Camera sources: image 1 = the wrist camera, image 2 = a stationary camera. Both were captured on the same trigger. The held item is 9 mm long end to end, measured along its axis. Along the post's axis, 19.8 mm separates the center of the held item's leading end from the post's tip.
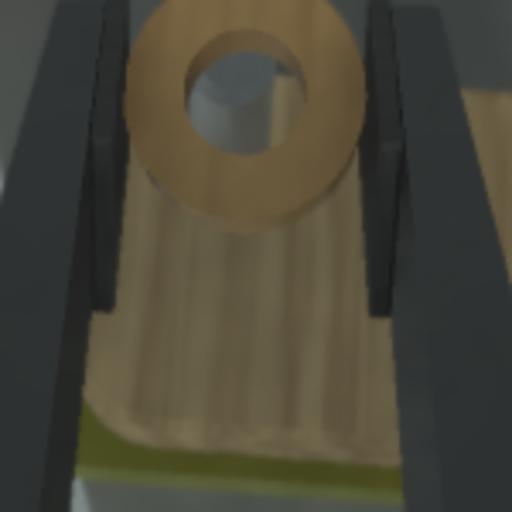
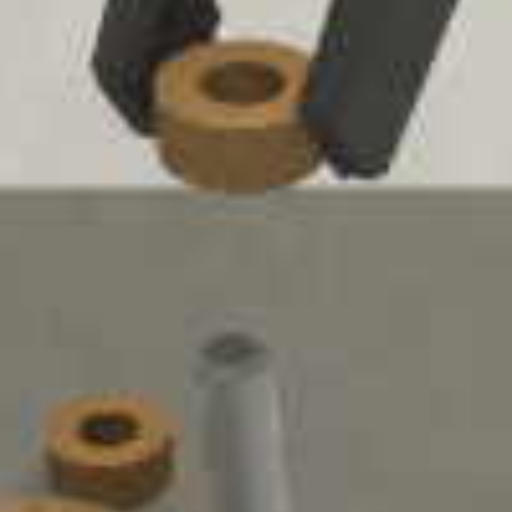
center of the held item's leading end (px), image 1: [246, 110]
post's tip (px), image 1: [231, 57]
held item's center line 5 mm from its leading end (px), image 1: [245, 99]
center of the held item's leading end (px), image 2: [243, 149]
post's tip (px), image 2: [231, 349]
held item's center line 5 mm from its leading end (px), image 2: [242, 111]
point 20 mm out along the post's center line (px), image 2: [214, 206]
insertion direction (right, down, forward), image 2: [0.10, 0.86, 0.50]
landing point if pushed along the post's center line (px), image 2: [258, 290]
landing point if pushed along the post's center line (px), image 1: [243, 173]
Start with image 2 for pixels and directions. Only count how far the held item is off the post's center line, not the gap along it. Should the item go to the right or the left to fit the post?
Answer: It should go to the left.
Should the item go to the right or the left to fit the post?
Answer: It should go to the left.
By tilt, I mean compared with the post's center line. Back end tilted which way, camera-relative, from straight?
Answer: Away from the camera.
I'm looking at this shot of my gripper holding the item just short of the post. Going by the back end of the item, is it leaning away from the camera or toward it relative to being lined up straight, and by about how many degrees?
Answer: Away from the camera, 5°
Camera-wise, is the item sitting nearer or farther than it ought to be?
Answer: farther
